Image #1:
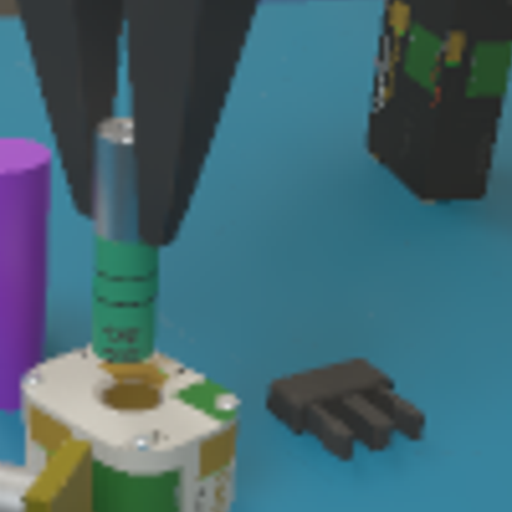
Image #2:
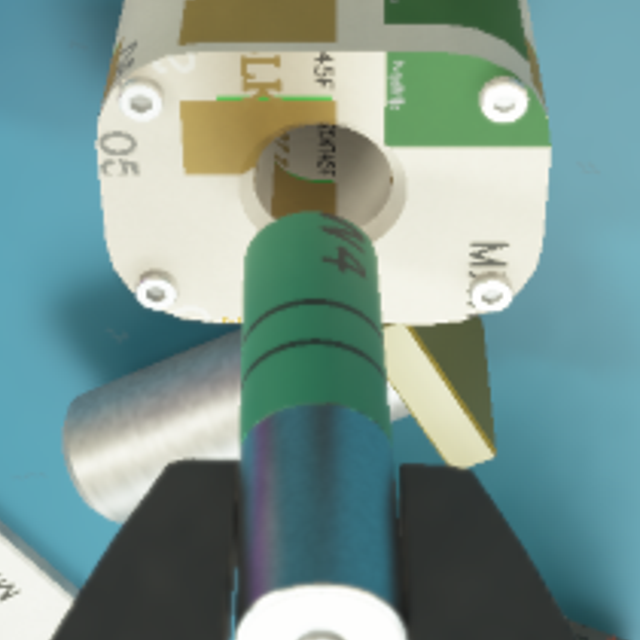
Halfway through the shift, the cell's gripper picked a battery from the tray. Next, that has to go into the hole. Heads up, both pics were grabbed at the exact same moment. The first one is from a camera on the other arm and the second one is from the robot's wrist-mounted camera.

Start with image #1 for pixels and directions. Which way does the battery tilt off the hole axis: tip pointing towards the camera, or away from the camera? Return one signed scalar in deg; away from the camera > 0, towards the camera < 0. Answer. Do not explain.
1

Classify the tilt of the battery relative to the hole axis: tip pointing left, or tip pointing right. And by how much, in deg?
left, 1°

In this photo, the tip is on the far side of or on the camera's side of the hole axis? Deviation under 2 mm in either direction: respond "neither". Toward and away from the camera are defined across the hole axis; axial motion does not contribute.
neither

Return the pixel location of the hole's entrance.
(131, 391)

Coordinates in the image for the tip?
(123, 350)

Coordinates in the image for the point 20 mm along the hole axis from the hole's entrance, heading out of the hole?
(132, 312)

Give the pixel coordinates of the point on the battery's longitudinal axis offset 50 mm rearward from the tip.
(131, 128)

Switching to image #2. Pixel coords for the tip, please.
(310, 263)

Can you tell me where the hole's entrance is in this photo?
(322, 189)

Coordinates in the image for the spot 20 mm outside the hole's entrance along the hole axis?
(320, 306)

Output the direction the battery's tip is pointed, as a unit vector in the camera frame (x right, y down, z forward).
[0.01, -0.57, 0.82]

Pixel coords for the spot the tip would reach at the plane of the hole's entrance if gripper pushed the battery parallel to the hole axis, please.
(312, 202)

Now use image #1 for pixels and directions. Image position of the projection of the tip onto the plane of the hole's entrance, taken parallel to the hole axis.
(122, 392)
